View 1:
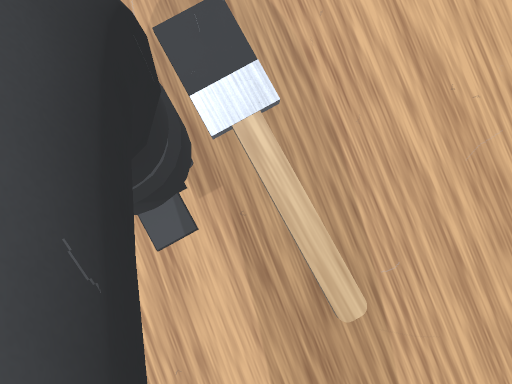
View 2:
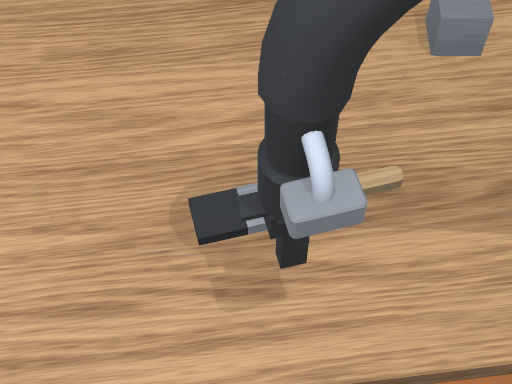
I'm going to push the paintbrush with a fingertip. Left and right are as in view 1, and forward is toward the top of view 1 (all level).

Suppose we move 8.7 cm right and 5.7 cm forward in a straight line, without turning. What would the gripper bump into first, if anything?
The paintbrush
